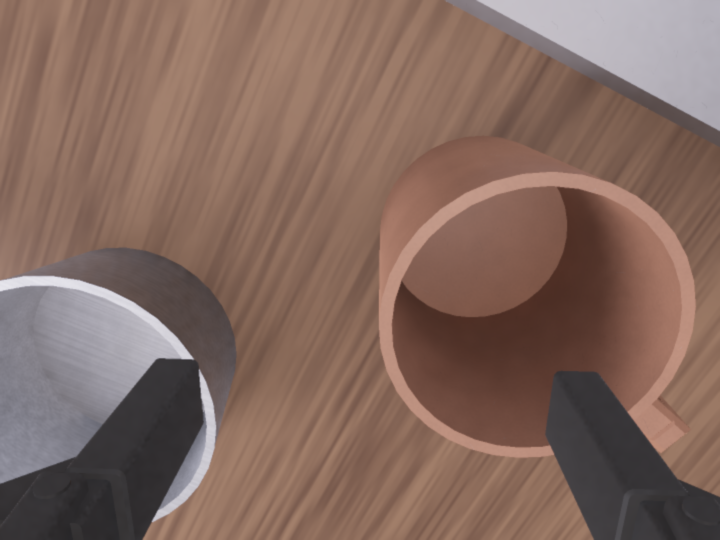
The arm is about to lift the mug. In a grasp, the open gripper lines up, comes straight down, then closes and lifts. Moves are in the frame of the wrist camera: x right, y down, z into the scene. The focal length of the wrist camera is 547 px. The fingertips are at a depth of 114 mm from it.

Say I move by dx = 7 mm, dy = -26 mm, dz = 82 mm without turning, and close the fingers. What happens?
It's held firmly, and lifts cleanly.

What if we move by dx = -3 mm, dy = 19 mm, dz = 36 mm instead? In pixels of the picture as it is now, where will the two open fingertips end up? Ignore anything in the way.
[229, 431] and [492, 440]

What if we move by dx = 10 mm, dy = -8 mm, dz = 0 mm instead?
[249, 355] and [597, 366]
